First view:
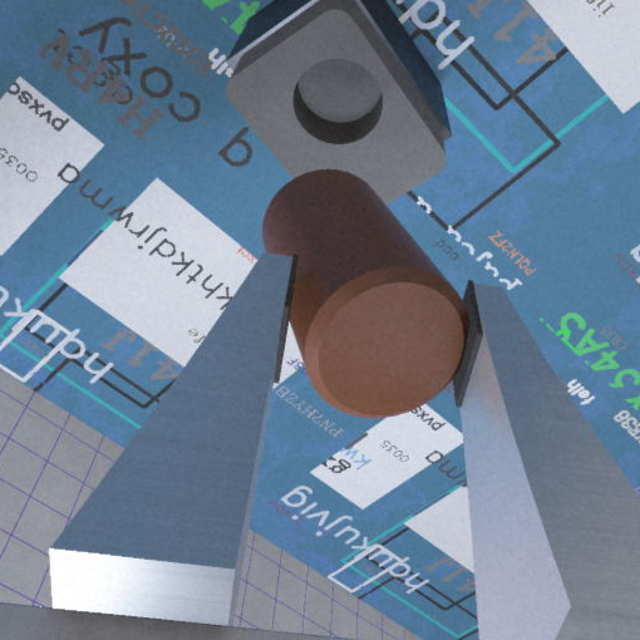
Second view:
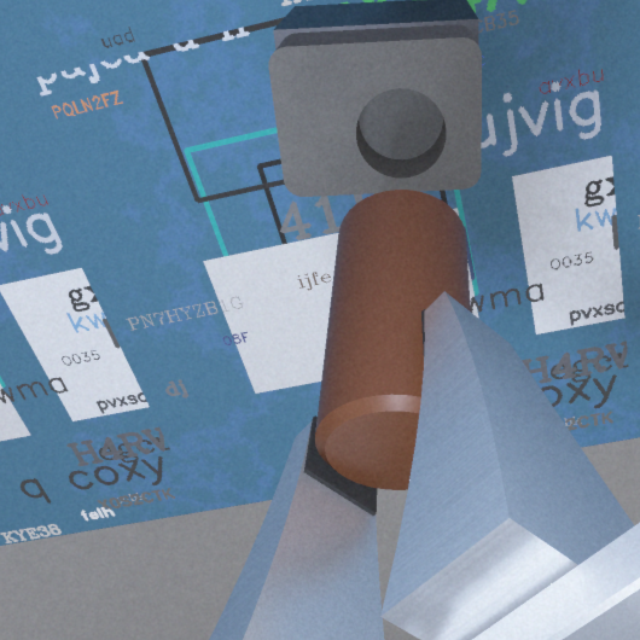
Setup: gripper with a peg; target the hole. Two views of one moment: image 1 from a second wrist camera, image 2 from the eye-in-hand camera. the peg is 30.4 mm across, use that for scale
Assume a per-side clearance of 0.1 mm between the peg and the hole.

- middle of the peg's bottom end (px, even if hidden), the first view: (323, 226)
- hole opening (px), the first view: (337, 102)
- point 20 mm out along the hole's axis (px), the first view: (335, 125)
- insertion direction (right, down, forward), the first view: [0.00, -0.51, 0.86]
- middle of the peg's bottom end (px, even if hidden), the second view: (402, 235)
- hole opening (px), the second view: (401, 134)
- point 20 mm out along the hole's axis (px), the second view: (401, 152)
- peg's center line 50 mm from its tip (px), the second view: (397, 404)
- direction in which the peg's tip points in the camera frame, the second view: [0.02, -0.74, 0.68]
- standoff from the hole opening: 85.0 mm
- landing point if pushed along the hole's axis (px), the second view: (401, 134)
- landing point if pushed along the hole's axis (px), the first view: (338, 102)
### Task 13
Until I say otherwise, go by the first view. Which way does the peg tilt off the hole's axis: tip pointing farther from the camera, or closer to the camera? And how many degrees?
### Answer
farther, 10°
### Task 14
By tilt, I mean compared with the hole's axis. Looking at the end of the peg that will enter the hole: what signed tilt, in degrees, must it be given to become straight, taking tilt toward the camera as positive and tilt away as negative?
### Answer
10°
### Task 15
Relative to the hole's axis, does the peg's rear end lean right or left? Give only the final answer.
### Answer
right
